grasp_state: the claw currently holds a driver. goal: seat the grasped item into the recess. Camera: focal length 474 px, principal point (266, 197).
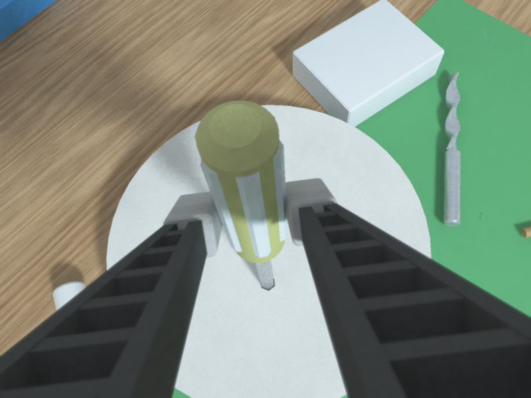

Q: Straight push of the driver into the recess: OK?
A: Yes. It's lined up and straight, so push it straight in.
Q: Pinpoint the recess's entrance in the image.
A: (267, 283)
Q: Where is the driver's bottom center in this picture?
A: (267, 282)
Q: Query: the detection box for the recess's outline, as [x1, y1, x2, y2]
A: [260, 275, 275, 290]
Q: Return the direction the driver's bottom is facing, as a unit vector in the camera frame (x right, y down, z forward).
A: [0.05, 0.42, 0.90]
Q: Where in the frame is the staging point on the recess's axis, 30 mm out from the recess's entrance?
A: (262, 259)
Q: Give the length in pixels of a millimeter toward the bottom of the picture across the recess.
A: 2.6
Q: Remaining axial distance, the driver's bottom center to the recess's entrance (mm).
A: Unclear from nearly end-on: probably 0 to 12 mm. A look from the side would help.
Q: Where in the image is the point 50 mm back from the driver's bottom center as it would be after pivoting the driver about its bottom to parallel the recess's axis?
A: (258, 237)
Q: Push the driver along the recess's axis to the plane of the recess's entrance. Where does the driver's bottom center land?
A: (267, 282)
